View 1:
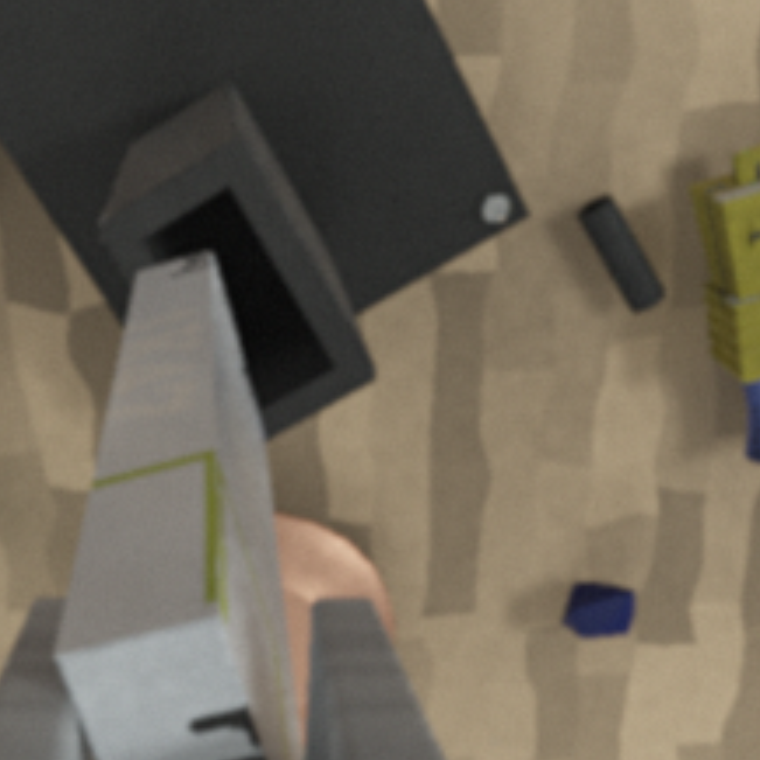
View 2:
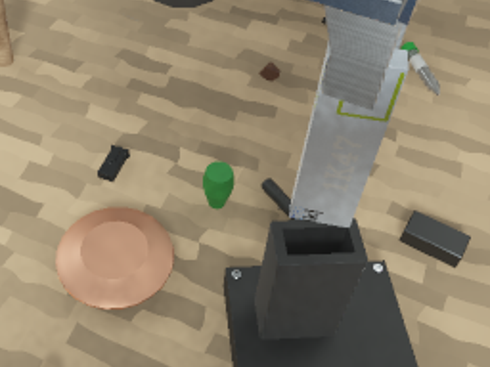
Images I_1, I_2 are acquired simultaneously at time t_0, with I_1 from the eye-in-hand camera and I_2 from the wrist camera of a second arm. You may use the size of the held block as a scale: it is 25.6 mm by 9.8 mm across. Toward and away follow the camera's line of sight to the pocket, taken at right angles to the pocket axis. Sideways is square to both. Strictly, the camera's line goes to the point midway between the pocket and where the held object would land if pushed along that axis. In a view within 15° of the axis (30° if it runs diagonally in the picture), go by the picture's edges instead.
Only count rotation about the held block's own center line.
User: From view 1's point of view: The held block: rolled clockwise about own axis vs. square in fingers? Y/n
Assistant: no

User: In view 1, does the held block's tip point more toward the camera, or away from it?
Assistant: away

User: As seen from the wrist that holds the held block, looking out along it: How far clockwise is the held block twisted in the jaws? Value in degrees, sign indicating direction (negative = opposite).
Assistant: -16.2

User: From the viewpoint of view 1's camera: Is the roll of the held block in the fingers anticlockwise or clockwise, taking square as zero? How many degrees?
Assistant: anticlockwise, 16.2°
